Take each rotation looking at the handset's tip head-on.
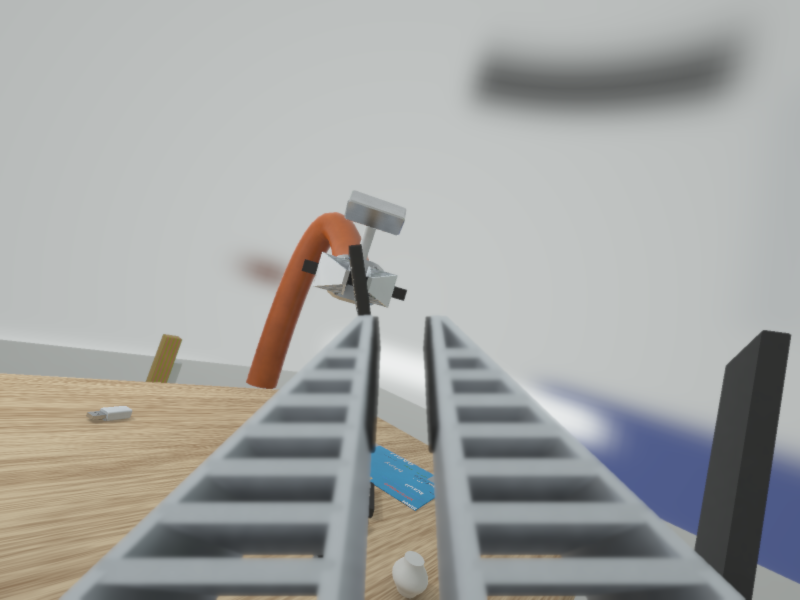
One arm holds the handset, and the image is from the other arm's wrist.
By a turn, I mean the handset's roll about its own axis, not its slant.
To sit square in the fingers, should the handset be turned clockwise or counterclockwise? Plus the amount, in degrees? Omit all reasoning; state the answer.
Clockwise, 24 deg

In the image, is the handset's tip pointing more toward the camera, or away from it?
Toward

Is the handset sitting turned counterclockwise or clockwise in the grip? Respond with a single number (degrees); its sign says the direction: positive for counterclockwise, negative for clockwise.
24
